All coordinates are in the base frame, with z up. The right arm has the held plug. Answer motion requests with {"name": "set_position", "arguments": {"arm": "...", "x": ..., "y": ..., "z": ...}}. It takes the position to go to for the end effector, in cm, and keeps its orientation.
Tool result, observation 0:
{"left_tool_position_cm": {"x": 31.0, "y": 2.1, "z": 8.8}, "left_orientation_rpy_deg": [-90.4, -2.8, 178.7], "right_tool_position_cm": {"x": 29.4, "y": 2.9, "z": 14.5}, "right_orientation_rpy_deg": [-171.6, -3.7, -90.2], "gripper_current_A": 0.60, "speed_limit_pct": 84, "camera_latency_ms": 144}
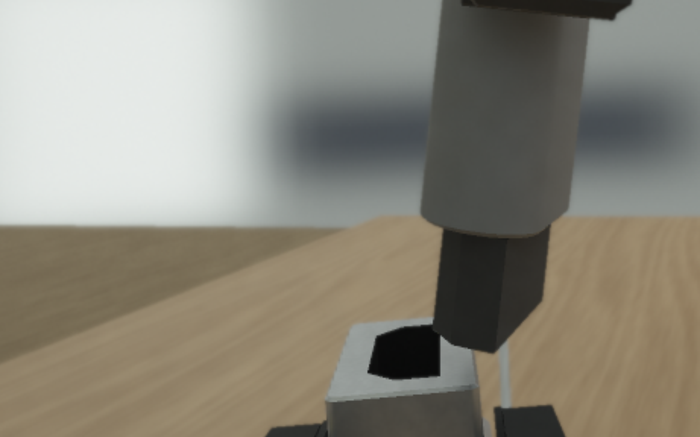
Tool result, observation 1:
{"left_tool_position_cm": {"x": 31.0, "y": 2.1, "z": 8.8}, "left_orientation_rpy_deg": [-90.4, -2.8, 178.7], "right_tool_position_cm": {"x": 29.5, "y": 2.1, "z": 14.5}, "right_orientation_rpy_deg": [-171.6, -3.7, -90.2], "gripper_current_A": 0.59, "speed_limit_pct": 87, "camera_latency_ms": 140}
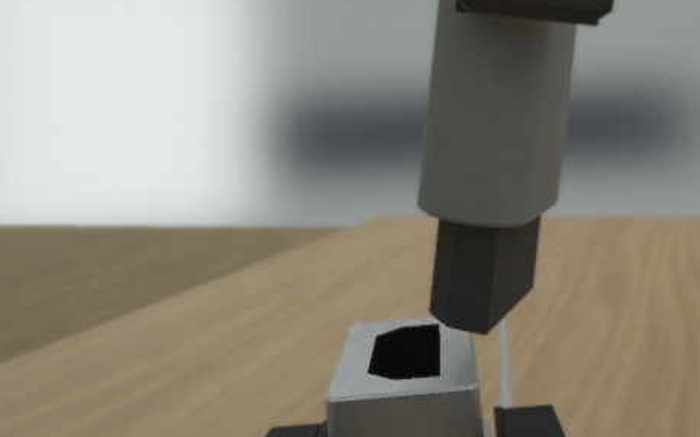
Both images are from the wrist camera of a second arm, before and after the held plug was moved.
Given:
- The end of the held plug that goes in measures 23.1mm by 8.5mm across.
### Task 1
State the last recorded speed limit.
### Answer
87%
